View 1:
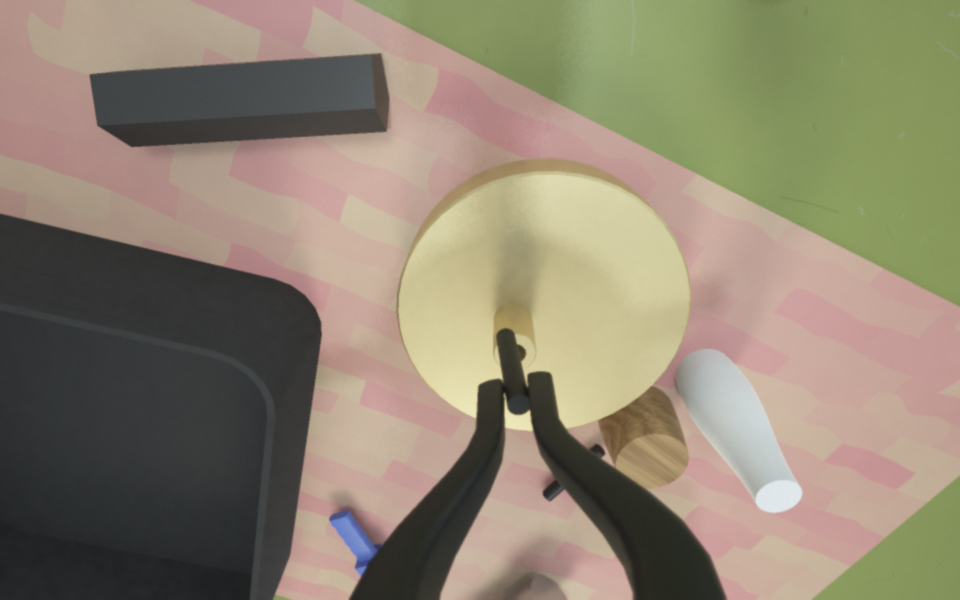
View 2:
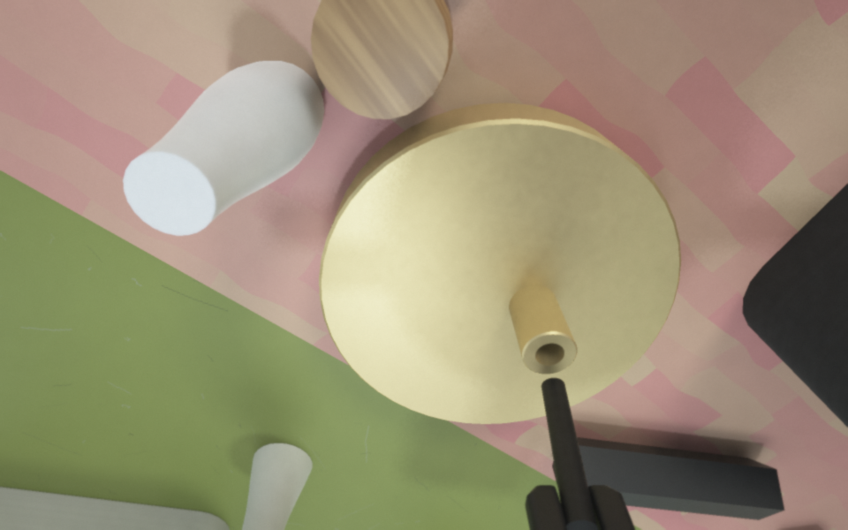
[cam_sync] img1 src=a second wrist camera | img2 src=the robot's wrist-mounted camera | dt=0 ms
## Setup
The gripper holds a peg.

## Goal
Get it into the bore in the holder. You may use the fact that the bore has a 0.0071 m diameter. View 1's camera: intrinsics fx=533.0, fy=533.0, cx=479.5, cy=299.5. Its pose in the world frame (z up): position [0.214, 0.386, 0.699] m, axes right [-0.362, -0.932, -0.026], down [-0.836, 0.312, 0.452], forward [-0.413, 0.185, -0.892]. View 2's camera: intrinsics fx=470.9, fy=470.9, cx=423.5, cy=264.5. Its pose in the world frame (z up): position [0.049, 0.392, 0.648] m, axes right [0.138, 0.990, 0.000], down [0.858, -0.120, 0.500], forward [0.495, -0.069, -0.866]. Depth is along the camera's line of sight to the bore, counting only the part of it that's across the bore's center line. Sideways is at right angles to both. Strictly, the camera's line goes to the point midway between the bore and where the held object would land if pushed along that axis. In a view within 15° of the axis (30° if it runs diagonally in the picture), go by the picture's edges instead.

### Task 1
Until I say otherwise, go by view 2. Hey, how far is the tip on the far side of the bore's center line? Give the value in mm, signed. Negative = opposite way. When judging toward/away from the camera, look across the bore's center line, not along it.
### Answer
7.9
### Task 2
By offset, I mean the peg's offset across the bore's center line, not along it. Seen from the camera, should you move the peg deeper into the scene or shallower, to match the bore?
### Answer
Shallower
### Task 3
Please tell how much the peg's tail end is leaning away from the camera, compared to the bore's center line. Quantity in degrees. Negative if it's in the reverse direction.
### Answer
0
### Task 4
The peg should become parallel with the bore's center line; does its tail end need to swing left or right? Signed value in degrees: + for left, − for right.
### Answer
-5
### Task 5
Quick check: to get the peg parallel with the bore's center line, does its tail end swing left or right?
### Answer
right
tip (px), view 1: [505, 336]
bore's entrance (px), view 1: [514, 353]
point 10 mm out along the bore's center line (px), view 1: [515, 372]
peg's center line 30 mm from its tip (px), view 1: [516, 392]
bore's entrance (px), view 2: [549, 354]
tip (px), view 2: [553, 386]
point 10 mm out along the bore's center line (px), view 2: [560, 384]
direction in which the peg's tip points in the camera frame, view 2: [0.08, -0.53, 0.84]
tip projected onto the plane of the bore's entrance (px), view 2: [550, 378]
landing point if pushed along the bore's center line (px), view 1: [505, 332]
